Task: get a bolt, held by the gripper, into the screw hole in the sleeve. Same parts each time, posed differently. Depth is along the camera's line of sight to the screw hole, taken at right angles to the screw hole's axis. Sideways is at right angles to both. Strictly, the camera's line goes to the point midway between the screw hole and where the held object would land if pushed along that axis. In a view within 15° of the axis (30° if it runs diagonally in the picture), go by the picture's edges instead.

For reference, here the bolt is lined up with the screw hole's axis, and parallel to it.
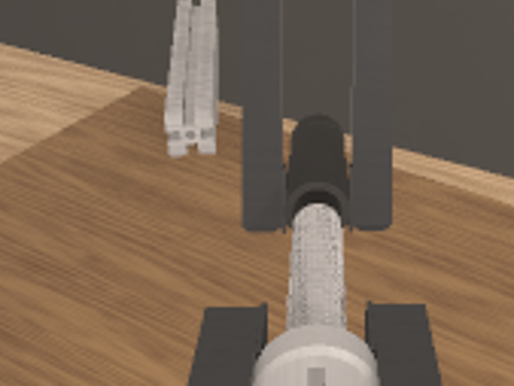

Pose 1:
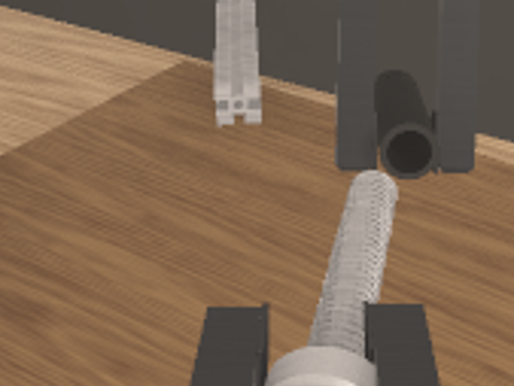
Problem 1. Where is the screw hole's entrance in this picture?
[409, 152]
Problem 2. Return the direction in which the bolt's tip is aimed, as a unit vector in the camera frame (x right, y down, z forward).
[0.07, -0.47, 0.88]

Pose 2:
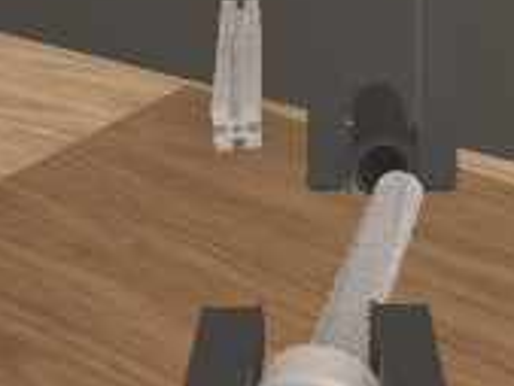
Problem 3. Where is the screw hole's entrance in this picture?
[383, 168]
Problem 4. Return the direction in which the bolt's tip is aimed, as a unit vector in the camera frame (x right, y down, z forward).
[0.18, -0.47, 0.87]

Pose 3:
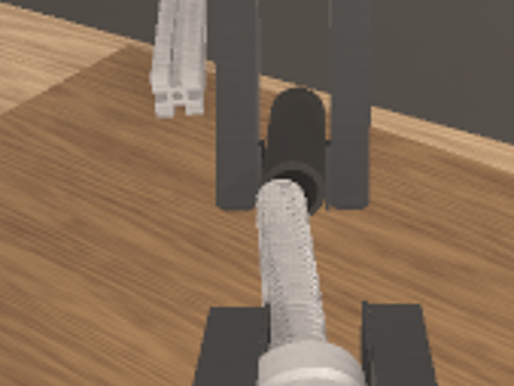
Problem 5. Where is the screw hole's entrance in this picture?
[292, 192]
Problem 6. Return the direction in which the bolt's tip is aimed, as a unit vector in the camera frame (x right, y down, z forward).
[-0.20, -0.43, 0.88]

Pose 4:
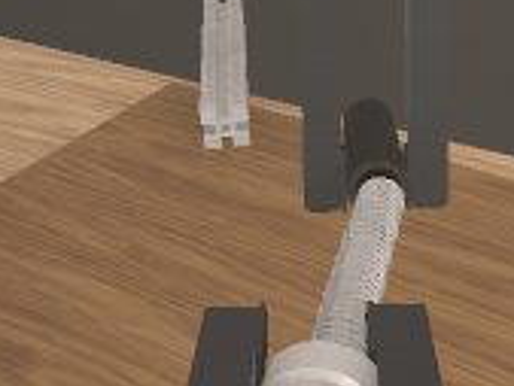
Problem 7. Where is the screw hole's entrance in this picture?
[378, 190]
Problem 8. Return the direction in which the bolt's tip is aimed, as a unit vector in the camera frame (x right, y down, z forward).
[0.10, -0.43, 0.90]

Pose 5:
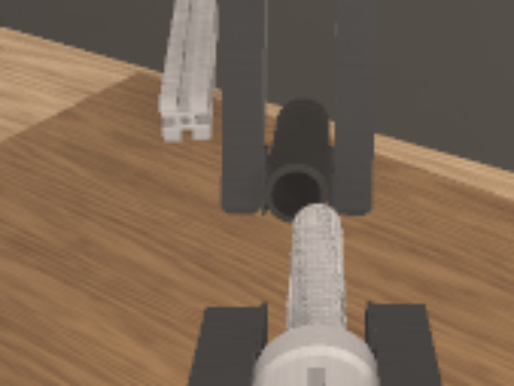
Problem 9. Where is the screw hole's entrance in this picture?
[296, 194]
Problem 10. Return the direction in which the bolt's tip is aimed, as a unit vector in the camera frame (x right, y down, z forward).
[-0.11, -0.29, 0.95]

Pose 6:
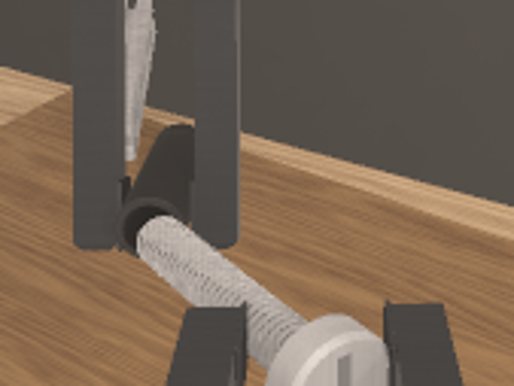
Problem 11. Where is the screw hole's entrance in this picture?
[149, 229]
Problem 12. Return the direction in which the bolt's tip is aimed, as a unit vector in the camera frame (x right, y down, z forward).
[-0.65, -0.26, 0.72]

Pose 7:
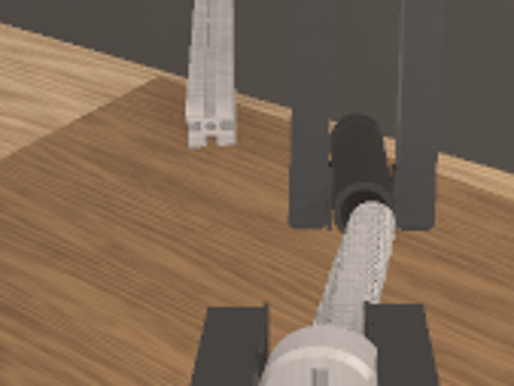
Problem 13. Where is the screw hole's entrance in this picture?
[364, 212]
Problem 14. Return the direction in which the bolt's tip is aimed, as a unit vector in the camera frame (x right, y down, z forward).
[0.06, -0.30, 0.95]
